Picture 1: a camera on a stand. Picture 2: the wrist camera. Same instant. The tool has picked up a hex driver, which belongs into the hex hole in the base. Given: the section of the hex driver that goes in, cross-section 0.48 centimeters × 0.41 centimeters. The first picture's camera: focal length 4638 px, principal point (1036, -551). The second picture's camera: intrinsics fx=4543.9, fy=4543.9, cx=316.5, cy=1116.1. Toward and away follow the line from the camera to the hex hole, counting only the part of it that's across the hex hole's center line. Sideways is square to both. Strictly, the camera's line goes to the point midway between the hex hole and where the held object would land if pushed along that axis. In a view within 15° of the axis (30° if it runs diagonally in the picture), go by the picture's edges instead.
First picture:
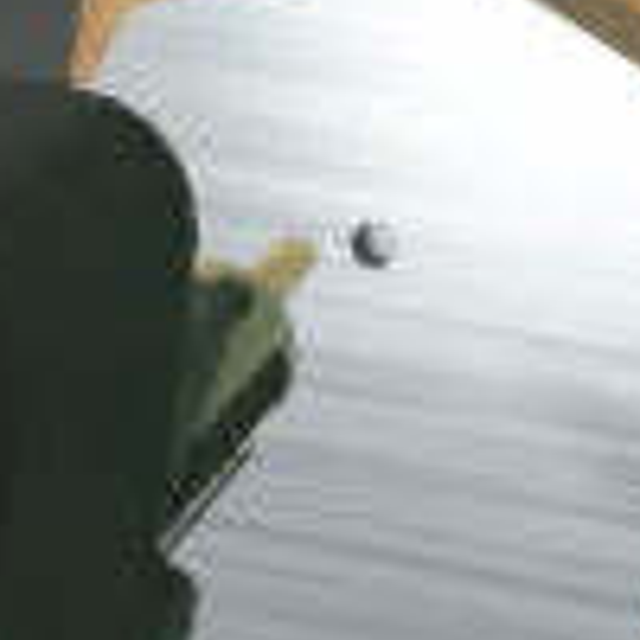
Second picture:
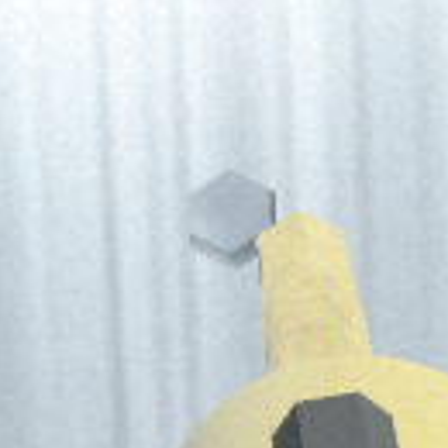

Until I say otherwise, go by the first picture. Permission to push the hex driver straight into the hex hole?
Not yet. Swing the hex driver's back end 5 degrees up in the image and 6 degrees away from the camera, pivoting on its tip. Shift the hex driver 2.8 mm down in the image. Then guide it straight in.

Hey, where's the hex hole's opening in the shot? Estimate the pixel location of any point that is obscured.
(373, 245)

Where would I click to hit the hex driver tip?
(295, 255)

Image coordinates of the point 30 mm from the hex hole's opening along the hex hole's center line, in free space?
(270, 302)

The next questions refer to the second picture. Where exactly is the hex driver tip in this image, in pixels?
(300, 255)

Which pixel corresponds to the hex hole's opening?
(232, 219)

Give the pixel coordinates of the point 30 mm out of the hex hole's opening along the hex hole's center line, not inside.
(260, 321)

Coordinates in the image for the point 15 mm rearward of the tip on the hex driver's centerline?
(318, 357)

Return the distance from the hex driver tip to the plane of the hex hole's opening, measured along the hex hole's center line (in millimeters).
20.3

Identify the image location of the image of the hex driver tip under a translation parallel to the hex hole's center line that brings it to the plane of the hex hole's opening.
(277, 192)

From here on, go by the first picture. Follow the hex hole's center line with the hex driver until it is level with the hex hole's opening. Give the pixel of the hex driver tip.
(363, 218)
